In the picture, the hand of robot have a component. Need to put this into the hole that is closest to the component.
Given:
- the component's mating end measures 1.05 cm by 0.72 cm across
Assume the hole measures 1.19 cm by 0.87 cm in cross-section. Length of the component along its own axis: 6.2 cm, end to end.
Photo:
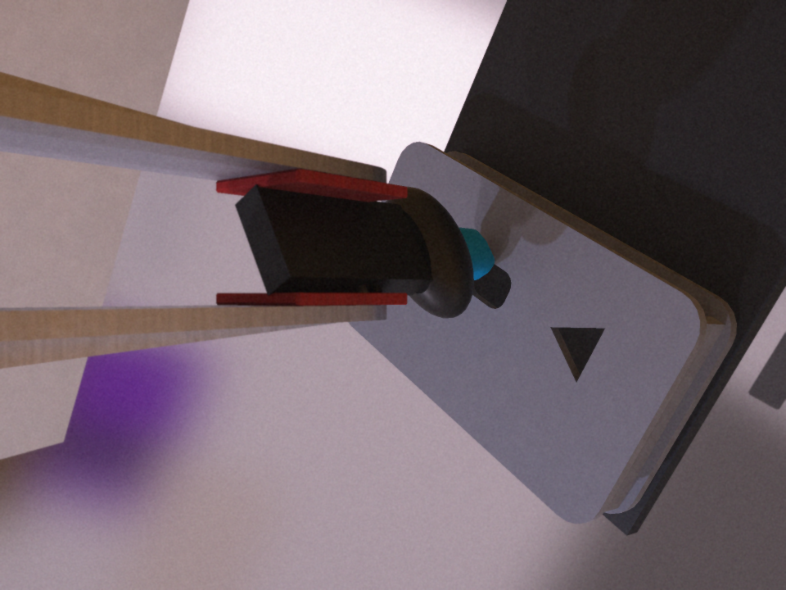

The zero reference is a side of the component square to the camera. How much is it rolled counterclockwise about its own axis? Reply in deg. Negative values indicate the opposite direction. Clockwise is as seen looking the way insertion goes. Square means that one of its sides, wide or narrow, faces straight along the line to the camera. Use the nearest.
+34
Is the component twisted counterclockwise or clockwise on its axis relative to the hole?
Clockwise
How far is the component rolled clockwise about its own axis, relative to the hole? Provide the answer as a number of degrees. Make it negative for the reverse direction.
+32
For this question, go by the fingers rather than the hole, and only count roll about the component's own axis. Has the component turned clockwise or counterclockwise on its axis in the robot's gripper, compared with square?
Counterclockwise
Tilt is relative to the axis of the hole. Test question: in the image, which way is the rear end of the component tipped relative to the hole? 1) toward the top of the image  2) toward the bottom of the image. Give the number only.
2
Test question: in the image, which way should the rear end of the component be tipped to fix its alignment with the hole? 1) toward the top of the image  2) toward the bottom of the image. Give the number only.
1
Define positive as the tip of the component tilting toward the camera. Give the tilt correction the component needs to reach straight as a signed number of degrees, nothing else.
6
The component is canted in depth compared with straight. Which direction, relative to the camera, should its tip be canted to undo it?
Toward the camera
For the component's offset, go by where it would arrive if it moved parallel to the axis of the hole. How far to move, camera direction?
1 mm toward the camera.
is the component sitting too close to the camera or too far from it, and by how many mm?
too far from the camera, 1 mm
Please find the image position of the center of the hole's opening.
[488, 283]
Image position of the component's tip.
[481, 255]
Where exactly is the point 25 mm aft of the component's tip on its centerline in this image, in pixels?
[409, 250]
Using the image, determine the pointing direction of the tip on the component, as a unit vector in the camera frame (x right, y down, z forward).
[0.64, 0.00, 0.77]
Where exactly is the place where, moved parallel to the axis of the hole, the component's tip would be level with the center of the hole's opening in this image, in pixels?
[486, 255]
